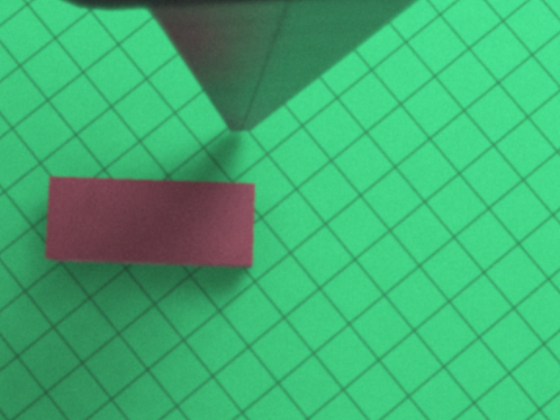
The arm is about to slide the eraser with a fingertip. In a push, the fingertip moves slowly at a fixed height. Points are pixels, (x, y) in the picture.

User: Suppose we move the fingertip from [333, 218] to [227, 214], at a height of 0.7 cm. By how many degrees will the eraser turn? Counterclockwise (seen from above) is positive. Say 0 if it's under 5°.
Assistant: 0
